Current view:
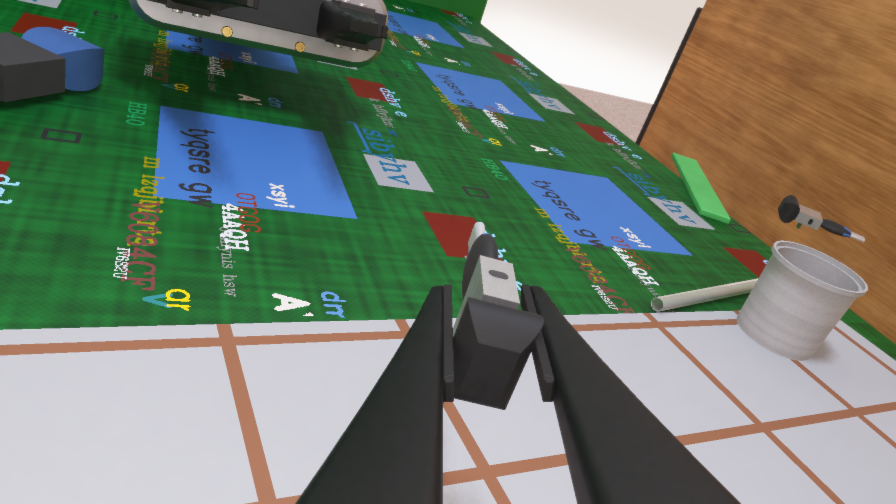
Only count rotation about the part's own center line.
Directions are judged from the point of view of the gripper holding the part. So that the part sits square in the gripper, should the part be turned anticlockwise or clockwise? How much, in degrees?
17° anticlockwise

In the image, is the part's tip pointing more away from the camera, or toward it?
Away
